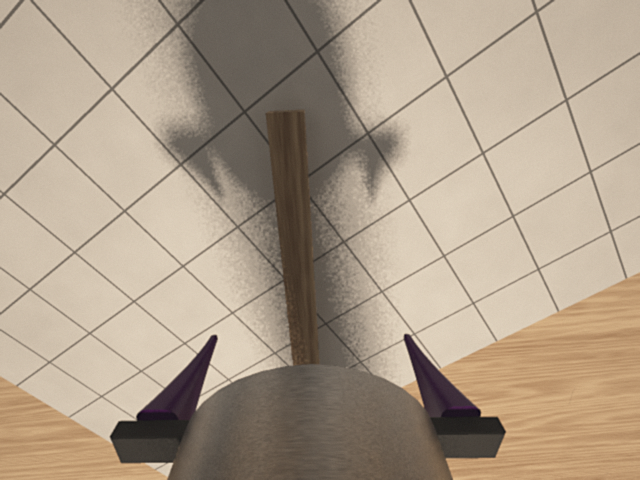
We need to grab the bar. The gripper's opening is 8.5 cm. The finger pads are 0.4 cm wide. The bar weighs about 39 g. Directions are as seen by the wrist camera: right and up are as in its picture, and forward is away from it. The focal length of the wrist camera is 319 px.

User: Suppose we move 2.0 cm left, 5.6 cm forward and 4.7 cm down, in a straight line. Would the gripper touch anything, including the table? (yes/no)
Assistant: no

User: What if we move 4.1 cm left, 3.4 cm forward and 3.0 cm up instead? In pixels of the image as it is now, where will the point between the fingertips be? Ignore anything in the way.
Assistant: (240, 264)

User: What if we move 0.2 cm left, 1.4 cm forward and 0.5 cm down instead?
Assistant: (308, 338)

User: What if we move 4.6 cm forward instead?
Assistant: (312, 313)

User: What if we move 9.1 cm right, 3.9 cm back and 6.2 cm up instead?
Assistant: (579, 186)

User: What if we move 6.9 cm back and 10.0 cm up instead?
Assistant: (303, 6)

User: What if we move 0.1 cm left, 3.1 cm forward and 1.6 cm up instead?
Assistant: (310, 291)

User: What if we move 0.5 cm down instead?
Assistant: (311, 347)
